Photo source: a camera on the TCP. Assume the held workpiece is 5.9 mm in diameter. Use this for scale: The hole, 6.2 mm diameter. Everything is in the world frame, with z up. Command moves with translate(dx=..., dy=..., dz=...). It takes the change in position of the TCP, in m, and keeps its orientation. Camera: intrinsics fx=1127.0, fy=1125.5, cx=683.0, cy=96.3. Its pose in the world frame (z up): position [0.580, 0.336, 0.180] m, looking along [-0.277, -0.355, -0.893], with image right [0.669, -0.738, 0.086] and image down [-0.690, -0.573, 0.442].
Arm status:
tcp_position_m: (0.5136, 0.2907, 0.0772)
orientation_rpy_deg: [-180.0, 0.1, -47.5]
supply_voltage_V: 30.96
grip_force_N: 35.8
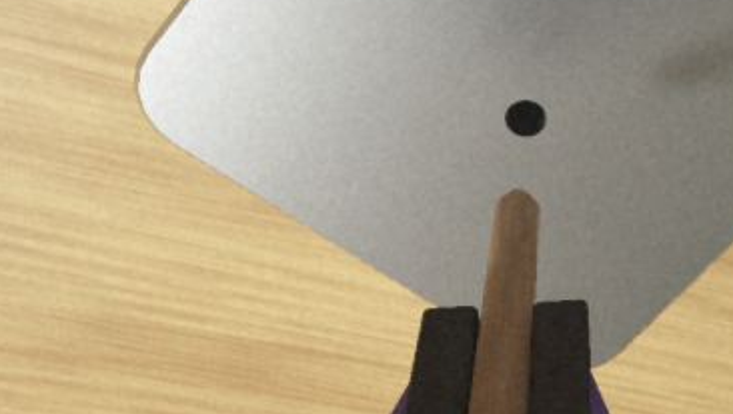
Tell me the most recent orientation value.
[-180.0, 0.1, -47.5]
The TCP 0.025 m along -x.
translate(dx=-0.0250, dy=0.0000, dz=0.0000)
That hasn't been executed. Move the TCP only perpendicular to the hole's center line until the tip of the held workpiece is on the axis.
translate(dx=0.0001, dy=-0.0001, dz=0.0000)
